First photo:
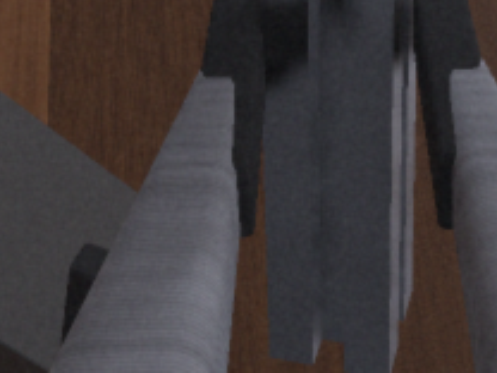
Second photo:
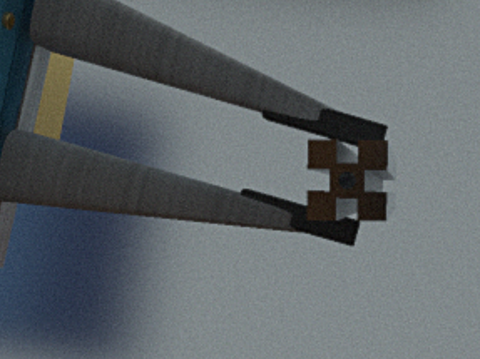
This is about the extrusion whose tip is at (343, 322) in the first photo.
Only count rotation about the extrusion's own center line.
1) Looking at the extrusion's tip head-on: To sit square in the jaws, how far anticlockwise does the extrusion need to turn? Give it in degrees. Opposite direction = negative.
-15
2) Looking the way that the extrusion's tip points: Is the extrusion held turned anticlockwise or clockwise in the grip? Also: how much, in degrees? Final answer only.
Clockwise, 15°
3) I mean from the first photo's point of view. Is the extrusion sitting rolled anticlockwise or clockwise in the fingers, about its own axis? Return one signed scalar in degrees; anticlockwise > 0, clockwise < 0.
-15
